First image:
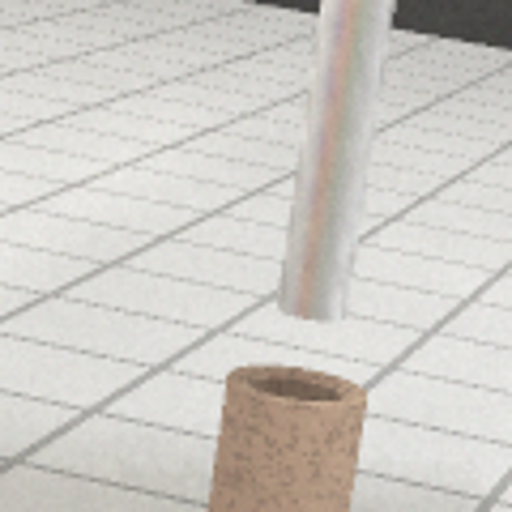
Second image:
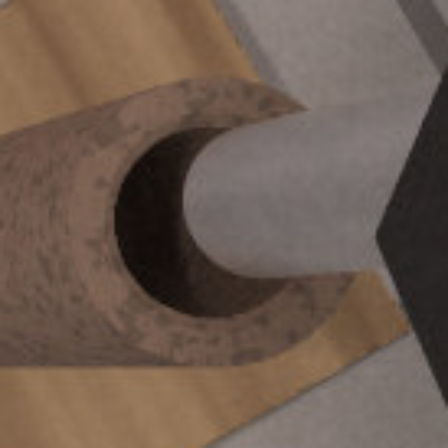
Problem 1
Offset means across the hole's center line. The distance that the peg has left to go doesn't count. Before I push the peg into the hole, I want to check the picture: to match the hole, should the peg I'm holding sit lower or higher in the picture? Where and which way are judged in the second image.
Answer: lower
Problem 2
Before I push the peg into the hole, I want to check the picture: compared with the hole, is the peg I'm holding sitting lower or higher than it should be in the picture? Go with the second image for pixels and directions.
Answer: higher
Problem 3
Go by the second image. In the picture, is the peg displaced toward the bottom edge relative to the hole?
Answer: No
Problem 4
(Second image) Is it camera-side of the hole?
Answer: Yes.
